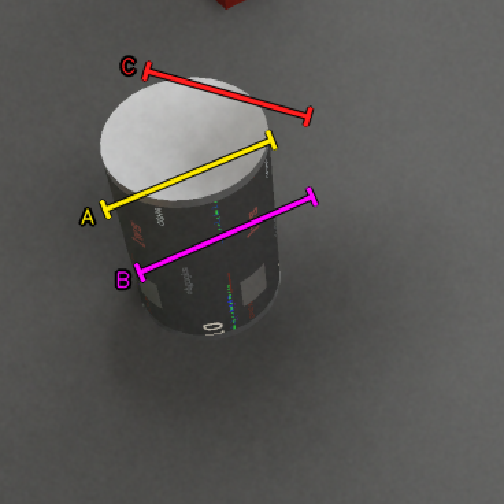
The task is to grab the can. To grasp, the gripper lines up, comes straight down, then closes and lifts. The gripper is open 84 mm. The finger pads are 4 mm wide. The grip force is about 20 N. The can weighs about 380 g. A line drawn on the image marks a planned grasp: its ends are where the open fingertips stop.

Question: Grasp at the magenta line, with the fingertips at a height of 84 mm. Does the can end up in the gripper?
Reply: No.
